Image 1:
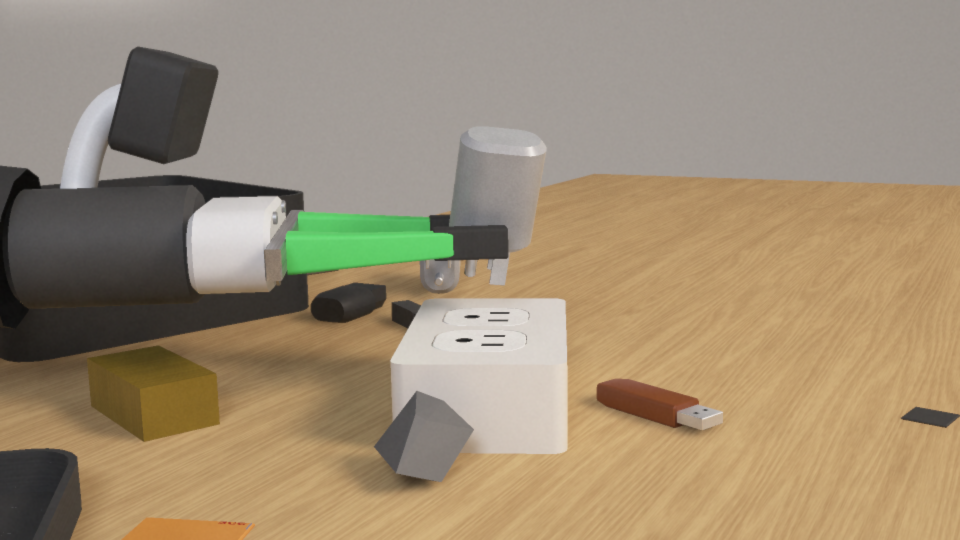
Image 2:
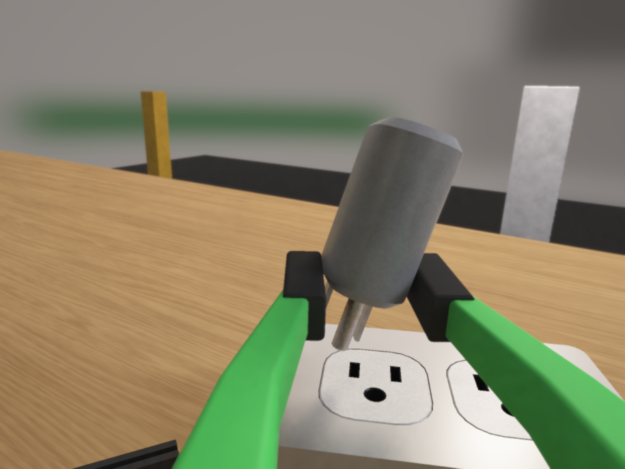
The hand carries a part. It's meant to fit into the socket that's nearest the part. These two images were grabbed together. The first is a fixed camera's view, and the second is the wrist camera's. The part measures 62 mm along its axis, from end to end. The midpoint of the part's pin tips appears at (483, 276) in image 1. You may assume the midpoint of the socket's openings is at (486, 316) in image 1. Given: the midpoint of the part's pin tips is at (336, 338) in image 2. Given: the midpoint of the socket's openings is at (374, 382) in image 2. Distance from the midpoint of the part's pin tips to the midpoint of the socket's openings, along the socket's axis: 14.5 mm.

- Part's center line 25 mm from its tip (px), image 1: (491, 222)
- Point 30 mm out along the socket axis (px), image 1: (485, 244)
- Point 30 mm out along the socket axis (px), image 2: (382, 290)
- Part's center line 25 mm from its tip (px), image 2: (367, 259)
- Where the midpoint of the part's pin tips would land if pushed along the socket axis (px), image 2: (334, 381)
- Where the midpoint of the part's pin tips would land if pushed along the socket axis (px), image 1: (484, 310)

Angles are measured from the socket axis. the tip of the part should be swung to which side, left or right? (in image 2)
right

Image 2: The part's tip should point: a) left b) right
b

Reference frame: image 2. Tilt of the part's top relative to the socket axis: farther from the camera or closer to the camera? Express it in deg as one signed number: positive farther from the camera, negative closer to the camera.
10

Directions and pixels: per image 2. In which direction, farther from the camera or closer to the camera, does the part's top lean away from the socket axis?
Farther

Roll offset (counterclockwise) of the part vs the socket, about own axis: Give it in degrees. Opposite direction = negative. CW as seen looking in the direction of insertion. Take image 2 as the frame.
9

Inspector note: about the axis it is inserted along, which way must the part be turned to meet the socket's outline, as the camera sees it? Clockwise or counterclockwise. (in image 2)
clockwise

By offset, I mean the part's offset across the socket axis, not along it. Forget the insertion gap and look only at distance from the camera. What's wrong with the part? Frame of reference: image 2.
Too close to the camera.

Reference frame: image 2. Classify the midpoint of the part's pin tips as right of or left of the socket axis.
Left

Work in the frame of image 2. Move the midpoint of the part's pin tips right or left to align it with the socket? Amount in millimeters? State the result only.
12.0 mm right

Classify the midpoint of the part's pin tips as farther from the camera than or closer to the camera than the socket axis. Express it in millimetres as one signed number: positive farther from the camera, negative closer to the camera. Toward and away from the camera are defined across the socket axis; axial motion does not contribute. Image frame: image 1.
12.0

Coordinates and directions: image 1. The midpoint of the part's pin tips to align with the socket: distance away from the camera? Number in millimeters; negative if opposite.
-12.0
